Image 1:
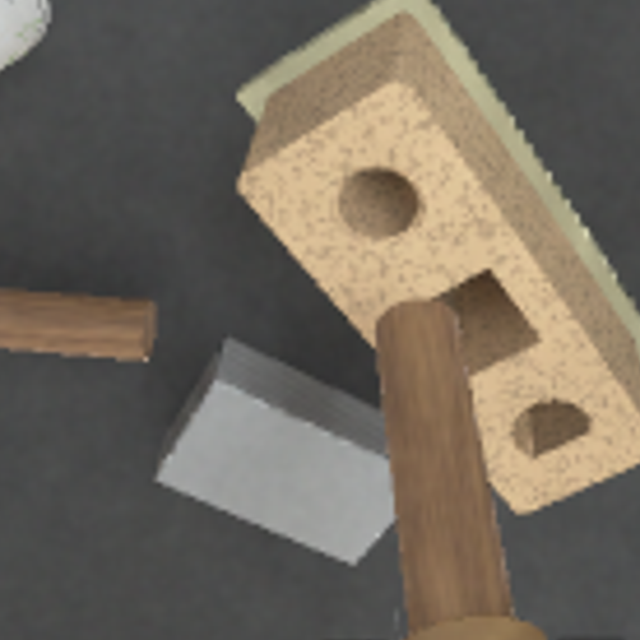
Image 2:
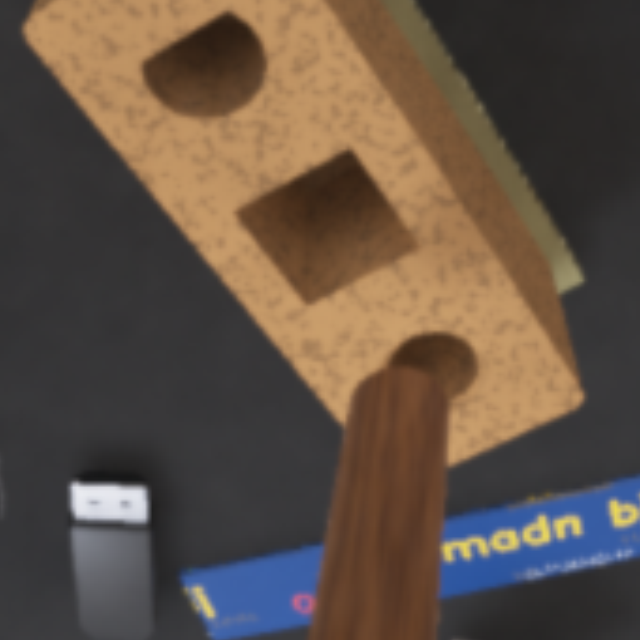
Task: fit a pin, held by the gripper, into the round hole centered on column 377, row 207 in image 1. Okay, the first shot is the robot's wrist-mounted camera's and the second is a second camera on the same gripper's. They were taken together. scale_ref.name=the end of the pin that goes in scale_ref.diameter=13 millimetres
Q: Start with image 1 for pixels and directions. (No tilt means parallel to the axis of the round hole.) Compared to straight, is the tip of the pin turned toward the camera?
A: Yes
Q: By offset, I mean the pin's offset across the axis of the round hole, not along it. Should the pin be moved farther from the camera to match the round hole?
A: No
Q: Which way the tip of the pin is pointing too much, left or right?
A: It points too much to the left.
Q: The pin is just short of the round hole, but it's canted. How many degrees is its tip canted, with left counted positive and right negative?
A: +7°
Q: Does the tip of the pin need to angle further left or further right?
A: Further right
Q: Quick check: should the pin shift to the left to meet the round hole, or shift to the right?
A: It should shift to the left.
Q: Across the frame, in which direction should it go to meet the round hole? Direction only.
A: left
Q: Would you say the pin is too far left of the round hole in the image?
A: No
